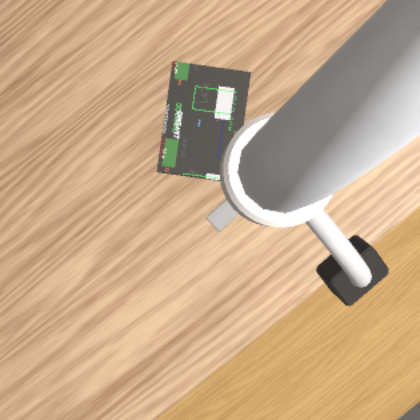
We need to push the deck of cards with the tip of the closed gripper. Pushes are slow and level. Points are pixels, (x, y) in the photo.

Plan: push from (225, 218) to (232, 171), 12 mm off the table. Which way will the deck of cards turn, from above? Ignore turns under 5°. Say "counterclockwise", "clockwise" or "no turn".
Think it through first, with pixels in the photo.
In the photo, it goes mostly up.
The center of mass is at (203, 122).
The push's line passes right of the center of mass.
Pushing up, right of the center of mass, turns it counterclockwise.
Answer: counterclockwise
